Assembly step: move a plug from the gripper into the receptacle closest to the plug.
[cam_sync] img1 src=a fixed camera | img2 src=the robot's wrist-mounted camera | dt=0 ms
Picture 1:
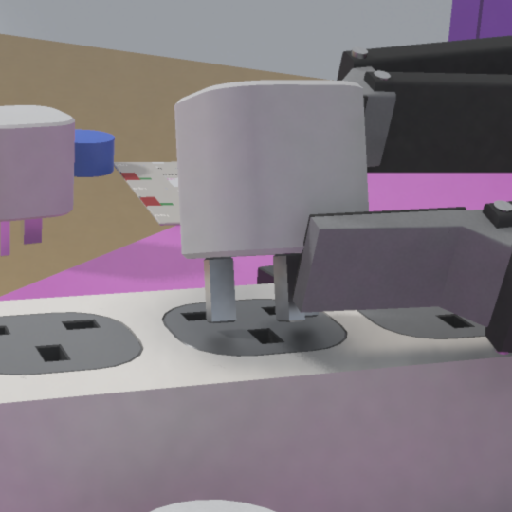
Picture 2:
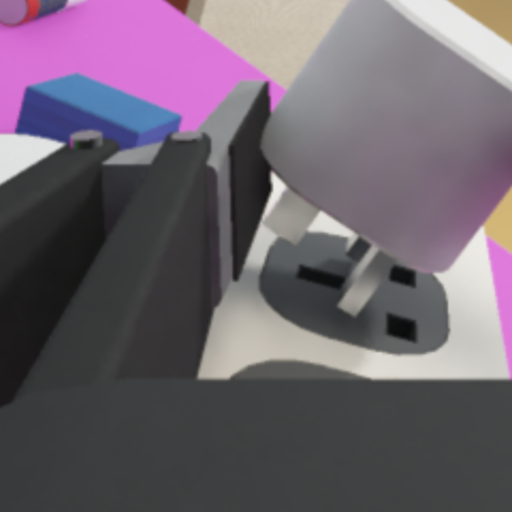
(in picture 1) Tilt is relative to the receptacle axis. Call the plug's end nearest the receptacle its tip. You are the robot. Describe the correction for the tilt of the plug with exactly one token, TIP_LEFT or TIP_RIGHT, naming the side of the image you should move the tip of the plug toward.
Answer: TIP_LEFT
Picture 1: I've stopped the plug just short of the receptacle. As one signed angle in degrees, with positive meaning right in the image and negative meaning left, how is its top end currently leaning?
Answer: -7°
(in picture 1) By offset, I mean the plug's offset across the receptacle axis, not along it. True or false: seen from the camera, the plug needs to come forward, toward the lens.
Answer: False
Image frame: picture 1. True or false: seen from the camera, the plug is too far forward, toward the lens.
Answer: True
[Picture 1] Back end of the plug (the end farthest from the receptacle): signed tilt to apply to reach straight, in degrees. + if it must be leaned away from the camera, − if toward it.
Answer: -17°
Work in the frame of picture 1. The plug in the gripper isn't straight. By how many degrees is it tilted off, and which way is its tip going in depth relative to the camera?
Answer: 17°, tip toward the camera
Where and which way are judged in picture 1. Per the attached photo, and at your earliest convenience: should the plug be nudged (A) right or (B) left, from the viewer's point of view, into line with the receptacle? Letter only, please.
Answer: B
